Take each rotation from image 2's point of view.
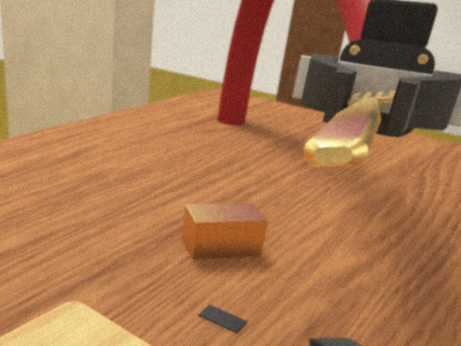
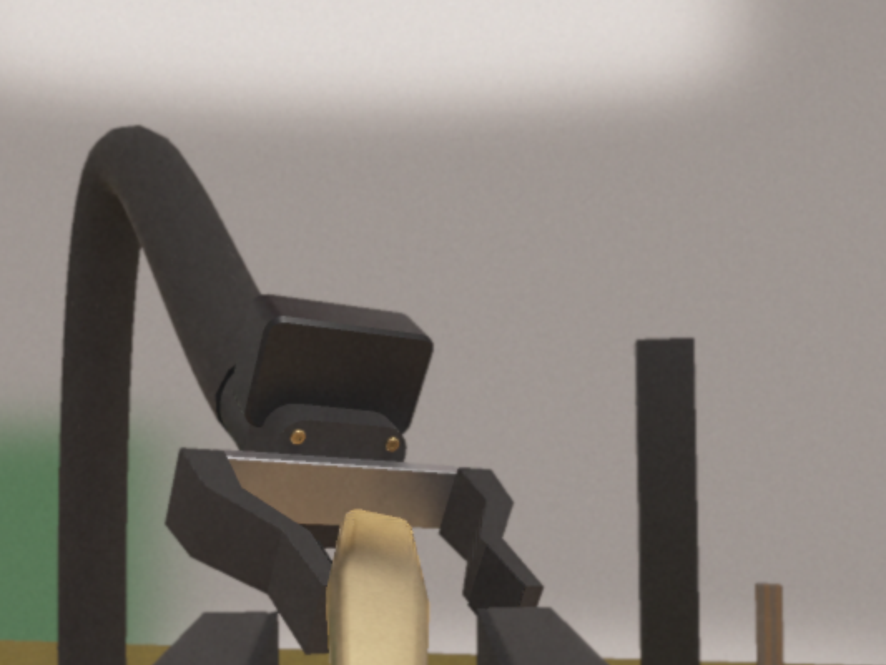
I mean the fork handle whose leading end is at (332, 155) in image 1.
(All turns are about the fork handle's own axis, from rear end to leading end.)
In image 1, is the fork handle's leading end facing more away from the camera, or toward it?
Toward
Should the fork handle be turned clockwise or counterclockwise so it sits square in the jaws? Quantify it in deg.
Counterclockwise, 13°
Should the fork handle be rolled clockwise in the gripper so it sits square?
No
